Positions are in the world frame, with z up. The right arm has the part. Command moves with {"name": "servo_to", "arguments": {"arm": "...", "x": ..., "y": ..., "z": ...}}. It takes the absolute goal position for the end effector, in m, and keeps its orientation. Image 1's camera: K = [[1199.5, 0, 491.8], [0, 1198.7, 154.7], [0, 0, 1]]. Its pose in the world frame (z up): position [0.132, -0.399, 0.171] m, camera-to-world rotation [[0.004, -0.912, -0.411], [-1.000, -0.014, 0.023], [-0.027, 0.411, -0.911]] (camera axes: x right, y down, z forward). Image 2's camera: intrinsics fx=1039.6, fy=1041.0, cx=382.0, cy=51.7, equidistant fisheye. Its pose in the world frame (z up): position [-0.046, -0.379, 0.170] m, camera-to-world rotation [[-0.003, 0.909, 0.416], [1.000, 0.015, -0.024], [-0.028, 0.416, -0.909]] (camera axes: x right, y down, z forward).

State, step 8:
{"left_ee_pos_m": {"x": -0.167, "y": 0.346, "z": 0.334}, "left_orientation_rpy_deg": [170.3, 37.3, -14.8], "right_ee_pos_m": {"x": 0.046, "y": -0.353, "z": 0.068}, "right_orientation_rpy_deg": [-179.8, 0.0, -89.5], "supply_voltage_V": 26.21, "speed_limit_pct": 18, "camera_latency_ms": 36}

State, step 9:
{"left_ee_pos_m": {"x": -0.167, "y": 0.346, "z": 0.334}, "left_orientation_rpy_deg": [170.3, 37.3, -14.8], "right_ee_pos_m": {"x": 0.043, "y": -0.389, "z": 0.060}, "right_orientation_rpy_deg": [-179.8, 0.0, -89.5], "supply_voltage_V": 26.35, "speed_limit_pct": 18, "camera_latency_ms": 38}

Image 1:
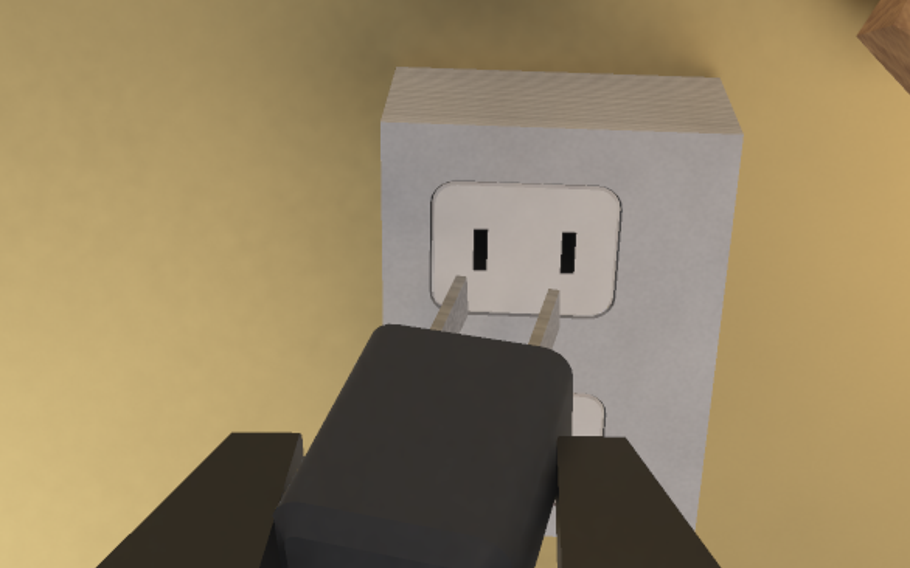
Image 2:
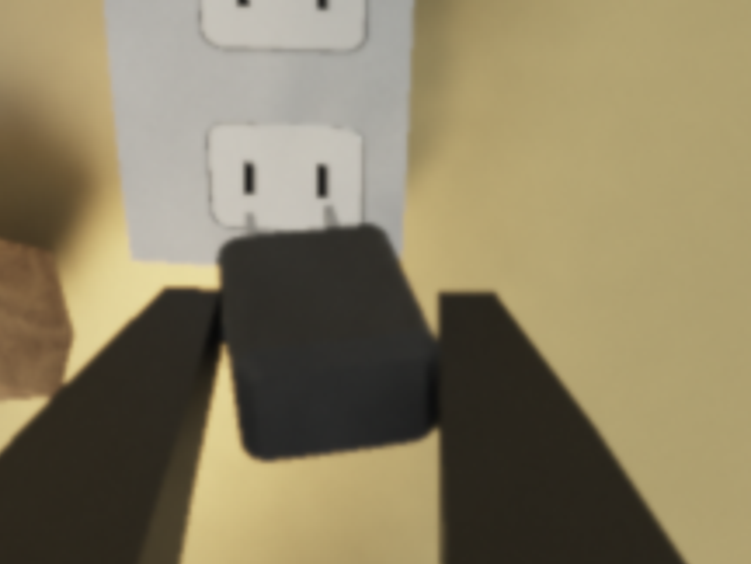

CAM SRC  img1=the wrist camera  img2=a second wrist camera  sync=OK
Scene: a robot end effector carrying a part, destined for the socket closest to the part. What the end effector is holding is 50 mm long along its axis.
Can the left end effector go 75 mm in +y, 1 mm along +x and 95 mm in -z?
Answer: {"name": "servo_to", "arguments": {"arm": "left", "x": -0.166, "y": 0.421, "z": 0.239}}
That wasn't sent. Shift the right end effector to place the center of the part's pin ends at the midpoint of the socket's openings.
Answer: {"name": "servo_to", "arguments": {"arm": "right", "x": 0.043, "y": -0.391, "z": 0.046}}
